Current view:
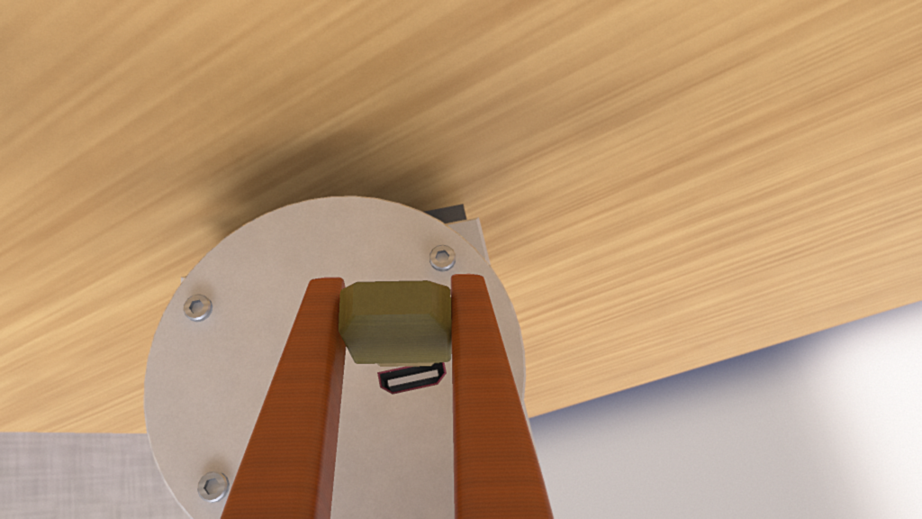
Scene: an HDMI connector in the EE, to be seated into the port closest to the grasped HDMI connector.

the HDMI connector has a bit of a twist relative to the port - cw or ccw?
cw

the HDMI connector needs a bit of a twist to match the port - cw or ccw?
ccw

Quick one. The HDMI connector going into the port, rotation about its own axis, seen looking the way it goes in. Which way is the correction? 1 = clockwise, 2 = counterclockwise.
2
